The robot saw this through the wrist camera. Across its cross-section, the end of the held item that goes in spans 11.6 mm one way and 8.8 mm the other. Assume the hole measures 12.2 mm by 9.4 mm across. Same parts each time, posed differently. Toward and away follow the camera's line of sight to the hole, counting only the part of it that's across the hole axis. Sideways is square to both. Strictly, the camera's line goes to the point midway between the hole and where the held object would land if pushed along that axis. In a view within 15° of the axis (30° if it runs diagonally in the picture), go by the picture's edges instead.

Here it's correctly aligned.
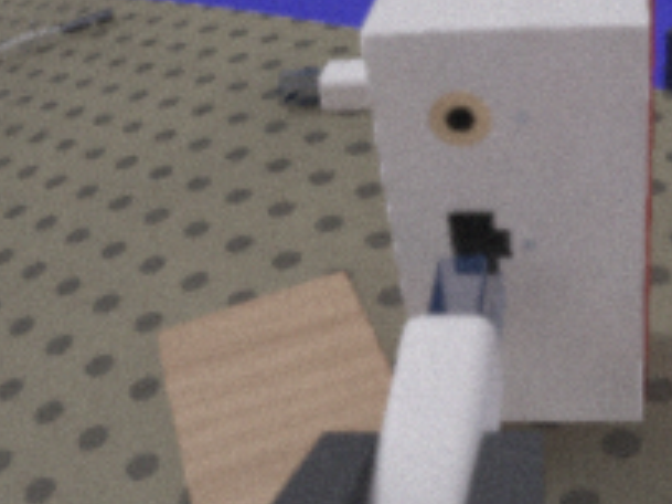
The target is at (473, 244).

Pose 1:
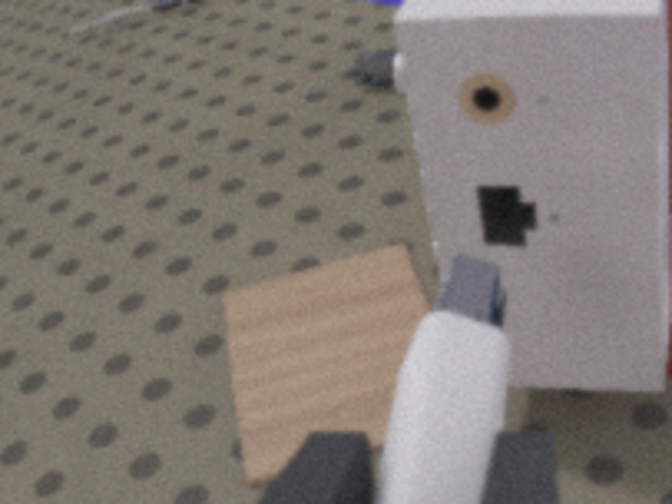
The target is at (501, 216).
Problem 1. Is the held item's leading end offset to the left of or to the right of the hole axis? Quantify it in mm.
Left, 1.9 mm

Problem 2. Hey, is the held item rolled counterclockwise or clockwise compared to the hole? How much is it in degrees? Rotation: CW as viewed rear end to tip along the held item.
Clockwise, 27°

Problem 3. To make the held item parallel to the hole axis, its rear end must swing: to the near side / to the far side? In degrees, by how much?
Far side, 2°
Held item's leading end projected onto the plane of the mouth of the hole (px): (494, 199)
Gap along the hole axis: 22.6 mm

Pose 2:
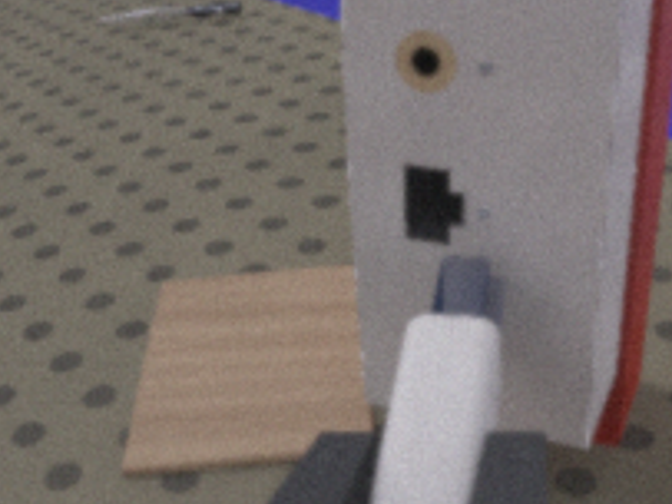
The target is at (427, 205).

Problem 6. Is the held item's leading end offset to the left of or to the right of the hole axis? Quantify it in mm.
Right, 11.6 mm

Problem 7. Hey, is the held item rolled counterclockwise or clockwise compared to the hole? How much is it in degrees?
Clockwise, 2°
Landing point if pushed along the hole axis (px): (474, 275)
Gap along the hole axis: 3.7 mm

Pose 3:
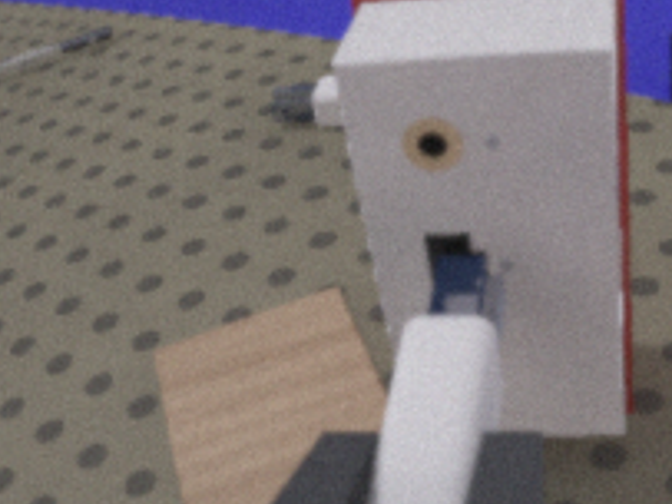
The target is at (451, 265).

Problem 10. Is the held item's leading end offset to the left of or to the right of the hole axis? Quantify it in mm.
Right, 2.8 mm

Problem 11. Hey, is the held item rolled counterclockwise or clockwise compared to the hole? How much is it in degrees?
Clockwise, 1°

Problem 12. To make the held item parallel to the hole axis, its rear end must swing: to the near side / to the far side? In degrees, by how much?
0°
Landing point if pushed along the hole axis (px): (473, 244)
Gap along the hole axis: 10.6 mm

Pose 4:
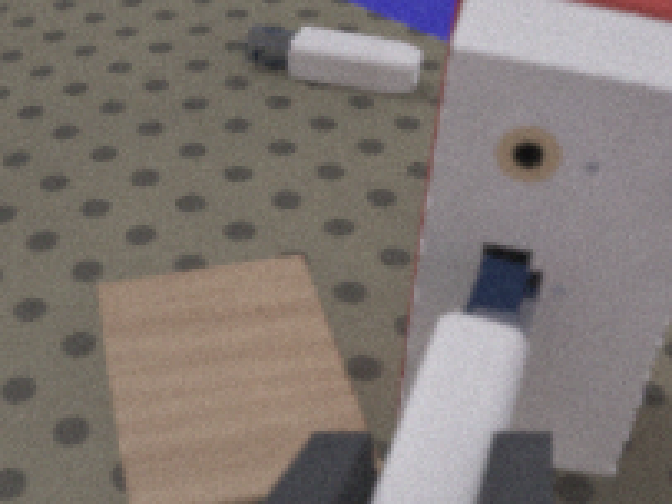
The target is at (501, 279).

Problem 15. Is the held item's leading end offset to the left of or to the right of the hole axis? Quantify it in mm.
0.0 mm

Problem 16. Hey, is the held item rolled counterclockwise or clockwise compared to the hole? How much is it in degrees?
Clockwise, 1°
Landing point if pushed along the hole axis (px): (502, 278)
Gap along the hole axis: 3.0 mm

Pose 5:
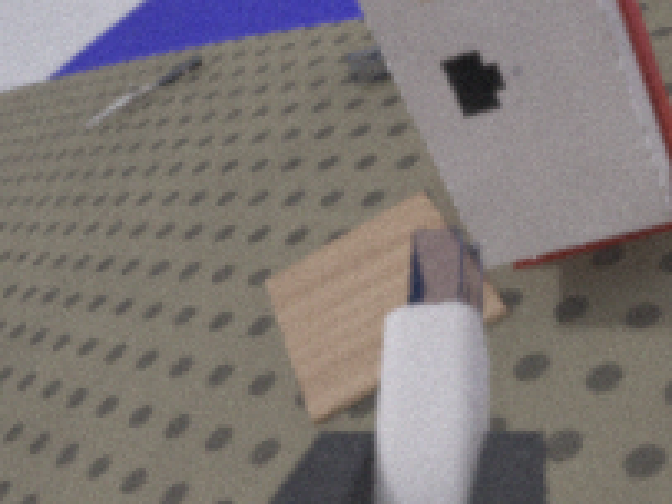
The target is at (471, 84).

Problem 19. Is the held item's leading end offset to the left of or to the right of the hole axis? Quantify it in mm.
Right, 1.6 mm

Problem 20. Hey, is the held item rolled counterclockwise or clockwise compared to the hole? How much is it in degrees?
Clockwise, 17°

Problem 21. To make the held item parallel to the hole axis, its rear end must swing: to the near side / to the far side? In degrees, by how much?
Near side, 9°
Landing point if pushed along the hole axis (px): (477, 99)
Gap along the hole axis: 46.2 mm

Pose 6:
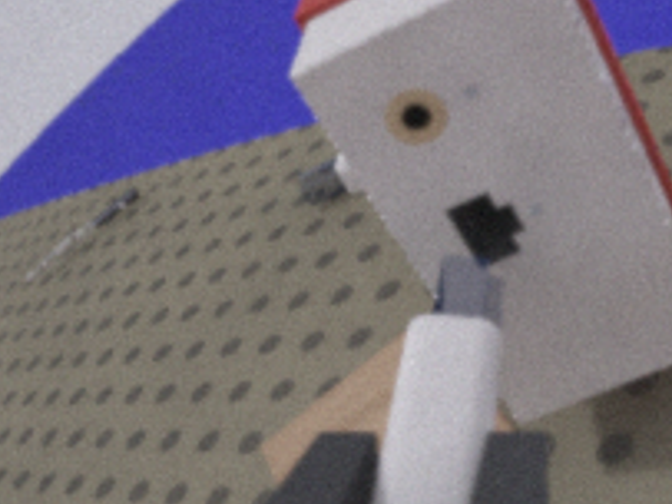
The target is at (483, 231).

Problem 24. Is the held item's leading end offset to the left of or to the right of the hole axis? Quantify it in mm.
Left, 3.0 mm

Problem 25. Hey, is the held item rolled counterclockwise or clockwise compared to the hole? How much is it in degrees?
Clockwise, 29°

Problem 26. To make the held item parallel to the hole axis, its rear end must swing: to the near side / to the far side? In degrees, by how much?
Near side, 3°
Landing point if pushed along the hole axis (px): (464, 246)
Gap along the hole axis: 10.8 mm

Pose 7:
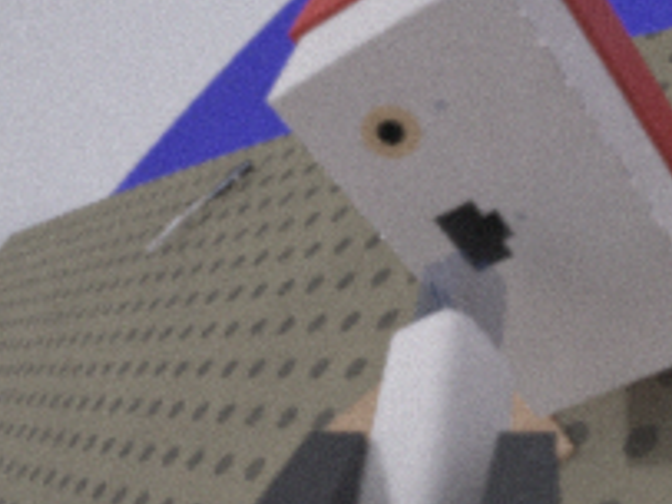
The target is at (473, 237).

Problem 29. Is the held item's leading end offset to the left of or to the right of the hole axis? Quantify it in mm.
0.0 mm

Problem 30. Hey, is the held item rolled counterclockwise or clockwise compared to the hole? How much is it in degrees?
0°

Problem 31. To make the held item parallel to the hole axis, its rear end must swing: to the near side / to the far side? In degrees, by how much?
0°
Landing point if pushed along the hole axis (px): (473, 236)
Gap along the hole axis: 12.0 mm
